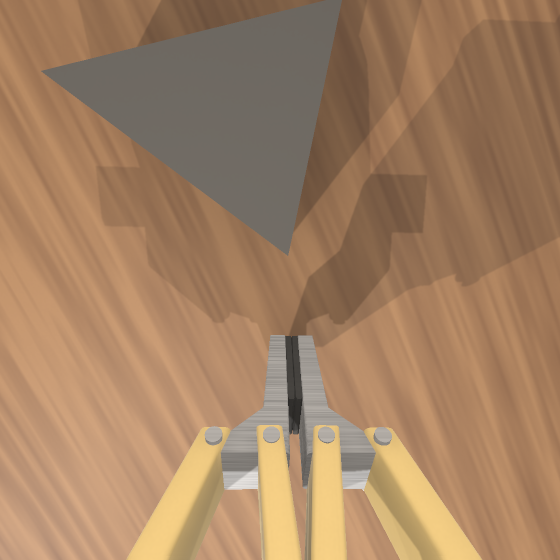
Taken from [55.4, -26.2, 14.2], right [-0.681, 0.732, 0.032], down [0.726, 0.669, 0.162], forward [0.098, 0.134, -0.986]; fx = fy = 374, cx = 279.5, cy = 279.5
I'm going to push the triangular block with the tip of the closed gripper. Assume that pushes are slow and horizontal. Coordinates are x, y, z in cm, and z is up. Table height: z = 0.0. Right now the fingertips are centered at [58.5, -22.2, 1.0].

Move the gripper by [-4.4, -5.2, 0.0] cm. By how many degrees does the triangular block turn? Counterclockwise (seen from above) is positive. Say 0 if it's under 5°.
19

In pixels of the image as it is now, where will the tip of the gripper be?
[267, 165]

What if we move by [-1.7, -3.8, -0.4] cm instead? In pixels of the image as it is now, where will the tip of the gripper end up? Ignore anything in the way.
[245, 250]

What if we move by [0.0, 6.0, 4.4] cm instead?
[459, 552]
